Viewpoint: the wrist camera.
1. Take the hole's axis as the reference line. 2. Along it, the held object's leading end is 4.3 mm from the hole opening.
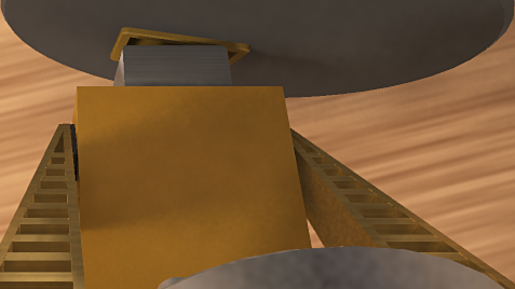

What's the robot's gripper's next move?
Tilt the held object's rear end 11 degrees left and 13 degrees to the far side, pivoting on its leading end. Shift the held object 2 mm right and 7 mm to the far side. Then push it straight in.
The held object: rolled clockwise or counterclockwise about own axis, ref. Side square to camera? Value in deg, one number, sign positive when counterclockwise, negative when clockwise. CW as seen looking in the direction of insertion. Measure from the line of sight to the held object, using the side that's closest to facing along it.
-15
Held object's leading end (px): [165, 63]
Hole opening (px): [174, 56]
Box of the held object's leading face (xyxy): [115, 45, 223, 78]
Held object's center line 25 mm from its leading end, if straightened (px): [154, 151]
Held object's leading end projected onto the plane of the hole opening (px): [167, 48]
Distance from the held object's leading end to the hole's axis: 7 mm
